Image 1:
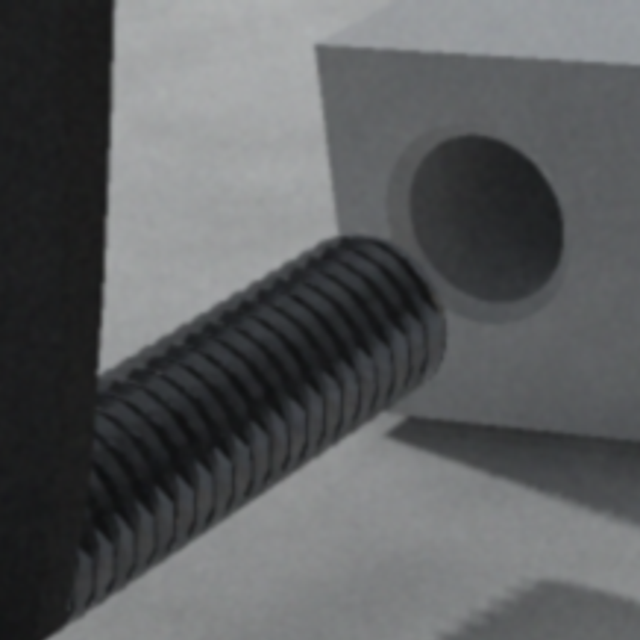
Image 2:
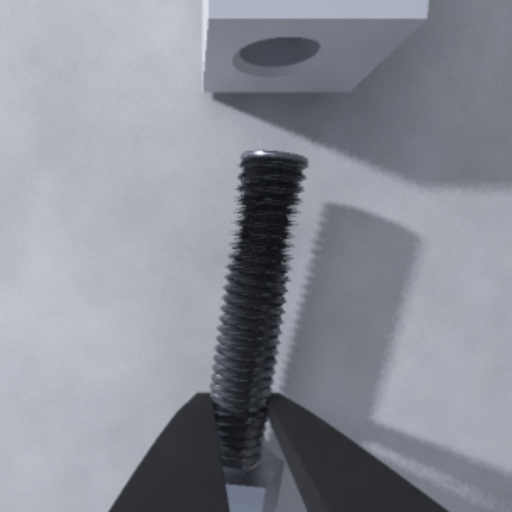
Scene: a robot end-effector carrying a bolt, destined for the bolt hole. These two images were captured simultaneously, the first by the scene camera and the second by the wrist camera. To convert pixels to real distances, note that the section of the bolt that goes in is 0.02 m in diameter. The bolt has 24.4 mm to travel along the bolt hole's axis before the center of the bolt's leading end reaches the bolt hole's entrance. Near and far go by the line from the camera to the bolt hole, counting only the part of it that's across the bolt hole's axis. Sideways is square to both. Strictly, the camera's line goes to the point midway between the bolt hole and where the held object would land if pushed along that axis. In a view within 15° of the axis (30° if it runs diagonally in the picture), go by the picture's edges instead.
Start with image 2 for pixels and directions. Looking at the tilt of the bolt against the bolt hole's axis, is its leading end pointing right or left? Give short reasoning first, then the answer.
Leading end at (274, 156)
50 mm back along its center line: (249, 328)
If it were straight, that would be at (268, 330)
The difference has a component of 19.5 px left
At about 3.33 px/mm, that's 19.5 / 3.33 = 5.9 mm
Its rear end leans asin(5.9 / 50) = 7° that way, so its leading end points right
Answer: Right
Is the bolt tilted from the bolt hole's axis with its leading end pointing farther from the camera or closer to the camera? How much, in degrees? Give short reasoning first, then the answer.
If it were straight, the bolt would be seen about 79° from end-on
It's seen about 81° from end-on
Its rear end leans 81 - 79 = 2° farther from the camera, so its leading end points closer to the camera
Answer: Closer, 2°
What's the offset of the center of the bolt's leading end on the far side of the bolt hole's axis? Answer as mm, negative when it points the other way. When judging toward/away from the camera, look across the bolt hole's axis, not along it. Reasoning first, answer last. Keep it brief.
Image 2: leading end at (274, 156), bolt hole at (278, 59)
Image 1: leading end at (379, 309), bolt hole at (478, 225)
Let g be the gap along the axis, d the offset away from image 2's camera, and s the offset to the right in image 2
s ≈ -0.3 mm
In image 2 it looks 23.5 mm out along the axis: 0.93 g + 0.36 d = 23.5
In image 1 it looks 1.7 mm across the axis (down is positive): 0.93 d + 0.38 s = 1.7
Solving: g = 24.5 mm, d = 2.0 mm
Answer: +2.0
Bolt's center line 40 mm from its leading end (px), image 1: (158, 450)
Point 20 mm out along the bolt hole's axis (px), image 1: (396, 279)
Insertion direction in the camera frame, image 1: [0.38, -0.43, 0.82]
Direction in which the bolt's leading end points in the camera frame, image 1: [0.48, -0.46, 0.75]
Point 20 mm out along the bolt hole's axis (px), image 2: (276, 138)
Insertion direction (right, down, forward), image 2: [0.00, -0.98, -0.17]
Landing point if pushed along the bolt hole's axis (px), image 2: (277, 62)
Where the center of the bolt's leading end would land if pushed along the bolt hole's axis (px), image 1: (480, 241)
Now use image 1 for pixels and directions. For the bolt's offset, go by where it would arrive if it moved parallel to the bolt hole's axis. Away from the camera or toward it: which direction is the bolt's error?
Away from the camera.
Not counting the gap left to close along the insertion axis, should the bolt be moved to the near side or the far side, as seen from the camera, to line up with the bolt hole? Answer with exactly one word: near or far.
near
